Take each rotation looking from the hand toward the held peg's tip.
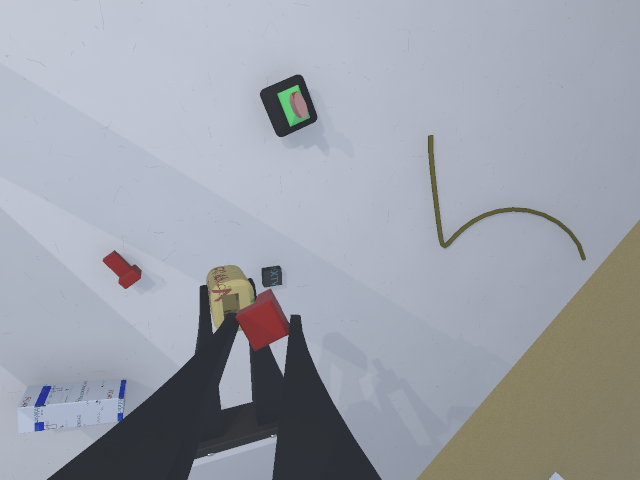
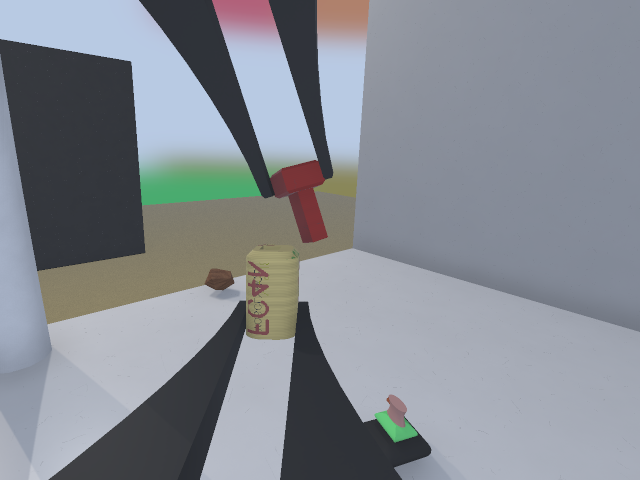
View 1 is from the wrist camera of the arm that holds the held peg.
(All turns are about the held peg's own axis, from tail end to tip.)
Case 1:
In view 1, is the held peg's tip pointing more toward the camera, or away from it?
Away
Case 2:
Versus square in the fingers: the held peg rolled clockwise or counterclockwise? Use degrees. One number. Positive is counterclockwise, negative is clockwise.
29
